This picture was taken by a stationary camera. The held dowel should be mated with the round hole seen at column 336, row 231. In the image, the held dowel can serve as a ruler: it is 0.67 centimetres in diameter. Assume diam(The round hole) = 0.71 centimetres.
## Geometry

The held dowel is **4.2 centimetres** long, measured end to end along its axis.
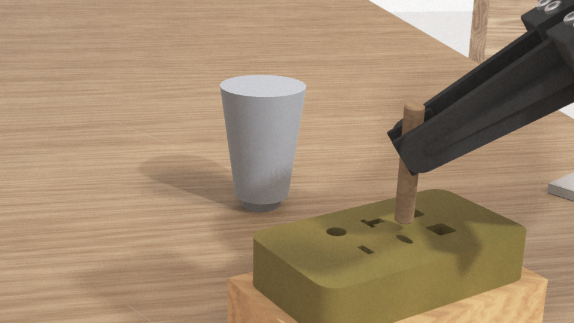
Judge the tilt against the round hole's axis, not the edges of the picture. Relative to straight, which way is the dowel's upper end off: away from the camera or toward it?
Its upper end is off toward the camera.
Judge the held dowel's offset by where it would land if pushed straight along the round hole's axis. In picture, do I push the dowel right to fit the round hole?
No
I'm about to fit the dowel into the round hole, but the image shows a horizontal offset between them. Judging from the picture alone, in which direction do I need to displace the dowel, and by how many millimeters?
Left, 22.6 mm.
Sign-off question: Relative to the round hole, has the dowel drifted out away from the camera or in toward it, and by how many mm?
Out away from the camera, 4.8 mm
